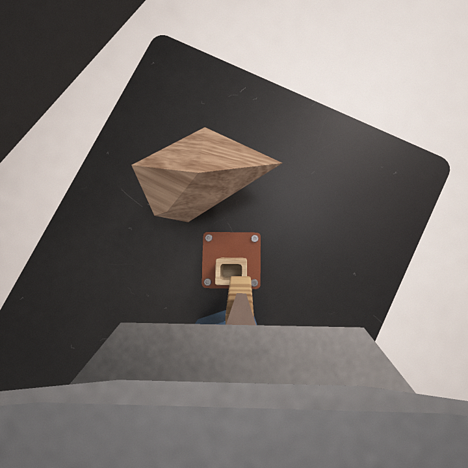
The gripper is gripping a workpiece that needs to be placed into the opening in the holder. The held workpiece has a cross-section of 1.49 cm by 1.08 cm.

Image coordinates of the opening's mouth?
[231, 272]
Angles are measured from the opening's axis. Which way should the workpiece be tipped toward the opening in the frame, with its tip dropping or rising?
dropping
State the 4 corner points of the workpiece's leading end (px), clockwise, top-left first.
[230, 275], [251, 276], [250, 289], [230, 289]
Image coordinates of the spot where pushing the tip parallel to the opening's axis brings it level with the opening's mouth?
[240, 282]
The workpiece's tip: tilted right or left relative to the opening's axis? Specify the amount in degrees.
0°
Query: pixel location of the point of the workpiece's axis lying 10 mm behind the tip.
[240, 290]
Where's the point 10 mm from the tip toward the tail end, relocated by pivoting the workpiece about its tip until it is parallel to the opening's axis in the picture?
[240, 285]
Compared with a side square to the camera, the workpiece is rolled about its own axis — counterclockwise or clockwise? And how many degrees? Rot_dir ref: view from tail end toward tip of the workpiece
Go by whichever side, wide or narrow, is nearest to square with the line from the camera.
1° counterclockwise
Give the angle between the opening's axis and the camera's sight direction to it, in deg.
7
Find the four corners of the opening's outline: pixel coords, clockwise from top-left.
[220, 263], [242, 264], [241, 280], [220, 280]
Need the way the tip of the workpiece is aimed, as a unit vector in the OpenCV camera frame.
[0.02, -0.29, 0.96]
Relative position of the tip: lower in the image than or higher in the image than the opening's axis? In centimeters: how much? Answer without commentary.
0.7 cm lower
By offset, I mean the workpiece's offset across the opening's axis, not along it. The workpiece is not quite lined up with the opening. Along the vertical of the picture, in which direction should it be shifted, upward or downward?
Upward
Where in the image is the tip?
[240, 282]
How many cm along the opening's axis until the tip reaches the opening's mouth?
Hard to tell from nearly end-on: probably 0 to 1.1 cm. A side view would settle it.
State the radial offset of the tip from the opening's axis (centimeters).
1.0
